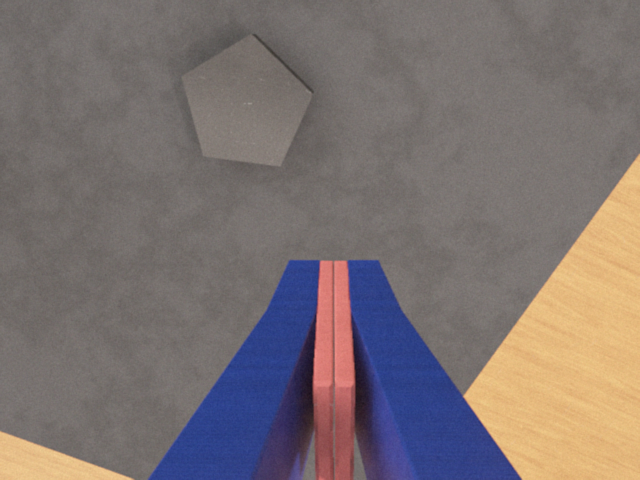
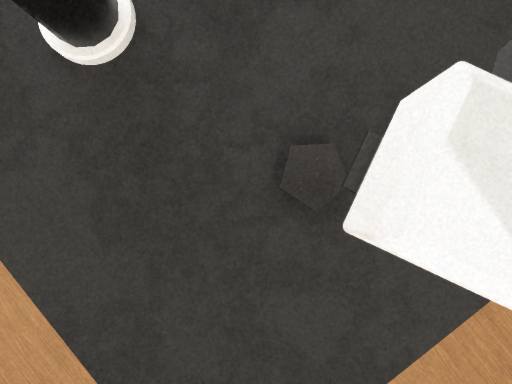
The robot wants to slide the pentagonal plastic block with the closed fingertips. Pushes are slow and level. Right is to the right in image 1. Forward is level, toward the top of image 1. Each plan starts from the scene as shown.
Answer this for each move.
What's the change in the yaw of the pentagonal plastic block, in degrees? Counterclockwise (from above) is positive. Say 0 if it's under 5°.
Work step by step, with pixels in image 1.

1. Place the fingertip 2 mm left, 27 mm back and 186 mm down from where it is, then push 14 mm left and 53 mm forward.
Center of mass: (248, 105)
Path: (329, 184) to (303, 85)
Looking along the push, its line passes 31 mm right of the center of mass.
Pushing on the right turns it counterclockwise.
Answer: 27

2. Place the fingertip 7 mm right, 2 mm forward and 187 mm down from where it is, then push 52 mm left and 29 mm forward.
Center of mass: (248, 105)
Path: (346, 131) to (246, 74)
Looking along the push, its line passes 14 mm right of the center of mass.
Pushing on the right turns it counterclockwise.
Answer: 42

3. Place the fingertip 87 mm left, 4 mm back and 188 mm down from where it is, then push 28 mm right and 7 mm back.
Center of mass: (248, 105)
Path: (174, 141) to (226, 154)
Looking along the push, its line passes 29 mm right of the center of mass.
Pushing on the right turns it counterclockwise.
Answer: 26

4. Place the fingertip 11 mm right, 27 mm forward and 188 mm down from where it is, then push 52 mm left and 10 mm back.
Center of mass: (248, 105)
Path: (354, 83) to (256, 102)
Looking along the push, its line passes 1 mm right of the center of mass.
That leaves almost no lever to turn it.
Answer: 0

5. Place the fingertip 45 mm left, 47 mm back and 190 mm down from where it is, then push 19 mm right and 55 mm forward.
Center of mass: (248, 105)
Path: (255, 214) to (286, 118)
Looking along the push, its line passes 21 mm right of the center of mass.
Pushing on the right turns it counterclockwise.
Answer: 33

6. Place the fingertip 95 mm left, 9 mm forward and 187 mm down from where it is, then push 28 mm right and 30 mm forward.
Center of mass: (248, 105)
Path: (157, 117) to (204, 58)
Looking along the push, its line passes 31 mm left of the center of mass.
Pushing on the left turns it clockwise.
Answer: -32
